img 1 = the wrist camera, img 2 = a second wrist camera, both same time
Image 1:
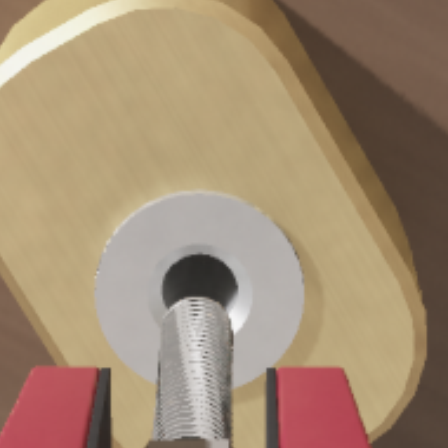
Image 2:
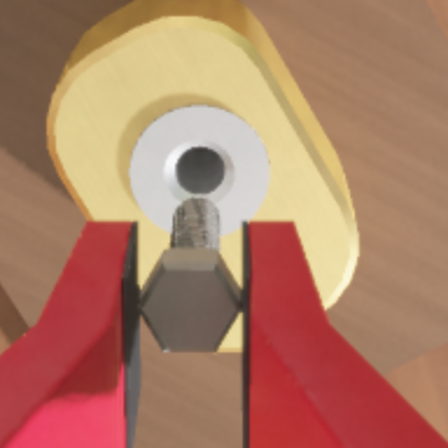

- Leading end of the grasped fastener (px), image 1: (197,328)
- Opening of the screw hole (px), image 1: (199,294)
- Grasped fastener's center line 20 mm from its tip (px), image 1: (192,437)
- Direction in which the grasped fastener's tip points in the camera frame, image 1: [0.00, -0.34, 0.94]
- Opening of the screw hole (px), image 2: (199,173)
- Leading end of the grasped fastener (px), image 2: (197,219)
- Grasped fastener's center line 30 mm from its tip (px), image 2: (191,291)
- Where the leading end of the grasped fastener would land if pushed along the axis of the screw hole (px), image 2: (199,184)
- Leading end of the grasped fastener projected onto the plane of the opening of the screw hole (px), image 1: (200,278)
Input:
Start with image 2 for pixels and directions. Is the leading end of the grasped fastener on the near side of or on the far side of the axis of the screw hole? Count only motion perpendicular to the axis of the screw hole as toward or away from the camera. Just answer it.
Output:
Far side
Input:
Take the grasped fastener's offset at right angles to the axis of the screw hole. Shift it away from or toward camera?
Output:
Toward
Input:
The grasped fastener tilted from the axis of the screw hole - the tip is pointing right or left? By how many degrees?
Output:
Right, 0.3 degrees
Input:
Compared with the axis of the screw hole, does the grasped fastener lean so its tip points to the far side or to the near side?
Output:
Far side
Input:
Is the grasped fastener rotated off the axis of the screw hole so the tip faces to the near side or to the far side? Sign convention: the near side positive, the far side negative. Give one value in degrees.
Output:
-4.9
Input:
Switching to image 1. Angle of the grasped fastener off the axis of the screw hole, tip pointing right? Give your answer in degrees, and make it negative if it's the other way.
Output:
-0.4
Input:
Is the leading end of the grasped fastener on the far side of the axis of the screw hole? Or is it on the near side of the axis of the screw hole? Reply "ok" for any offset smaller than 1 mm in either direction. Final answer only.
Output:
Near side
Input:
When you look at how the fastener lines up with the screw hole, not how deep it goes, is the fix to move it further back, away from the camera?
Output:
Yes
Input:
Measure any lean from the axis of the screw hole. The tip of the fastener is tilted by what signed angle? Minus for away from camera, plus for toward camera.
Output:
+4.9°
